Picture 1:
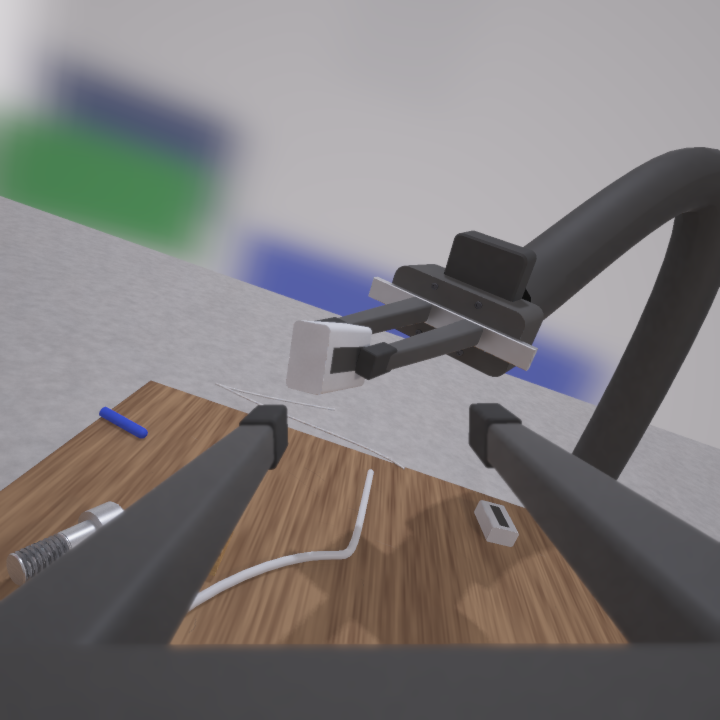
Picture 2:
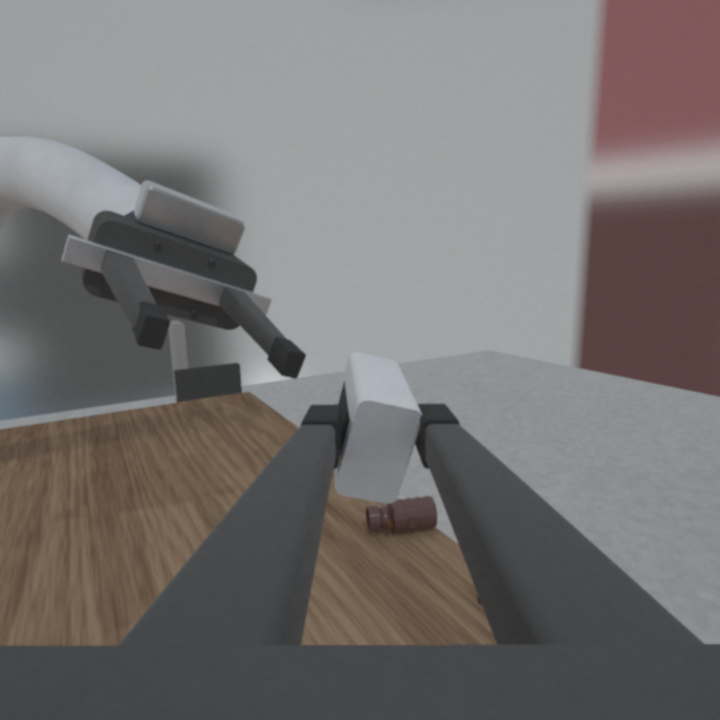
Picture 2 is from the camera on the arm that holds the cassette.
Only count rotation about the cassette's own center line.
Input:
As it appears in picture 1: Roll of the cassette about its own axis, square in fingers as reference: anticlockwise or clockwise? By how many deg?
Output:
anticlockwise, 15.1°
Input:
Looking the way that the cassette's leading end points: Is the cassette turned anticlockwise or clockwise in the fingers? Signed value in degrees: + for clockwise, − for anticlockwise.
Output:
15.1
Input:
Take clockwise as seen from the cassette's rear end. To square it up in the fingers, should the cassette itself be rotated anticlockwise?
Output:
yes
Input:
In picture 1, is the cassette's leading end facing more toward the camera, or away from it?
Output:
toward
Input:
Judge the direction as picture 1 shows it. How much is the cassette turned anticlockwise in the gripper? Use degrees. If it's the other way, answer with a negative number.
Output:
15.1
